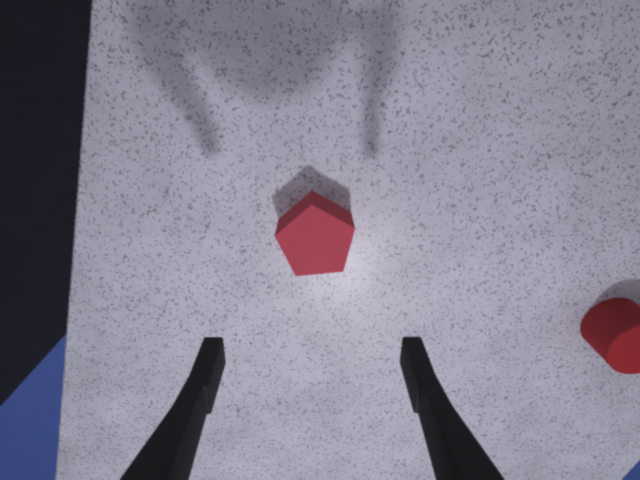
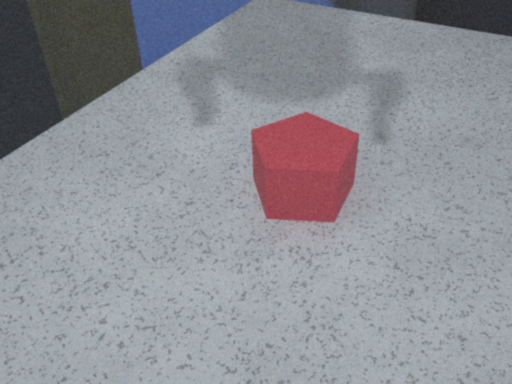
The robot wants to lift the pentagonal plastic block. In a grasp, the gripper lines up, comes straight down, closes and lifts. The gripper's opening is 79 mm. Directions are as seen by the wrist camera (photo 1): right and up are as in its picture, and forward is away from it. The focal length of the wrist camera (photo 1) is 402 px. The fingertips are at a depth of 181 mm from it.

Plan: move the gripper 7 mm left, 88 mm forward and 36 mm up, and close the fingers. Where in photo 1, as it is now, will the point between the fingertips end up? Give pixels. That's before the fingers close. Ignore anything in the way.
(305, 260)

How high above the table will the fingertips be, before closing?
22 mm

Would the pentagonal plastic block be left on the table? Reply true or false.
false

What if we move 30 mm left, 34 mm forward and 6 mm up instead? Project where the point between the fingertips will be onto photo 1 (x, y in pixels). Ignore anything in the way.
(257, 321)

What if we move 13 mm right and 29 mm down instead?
(342, 415)
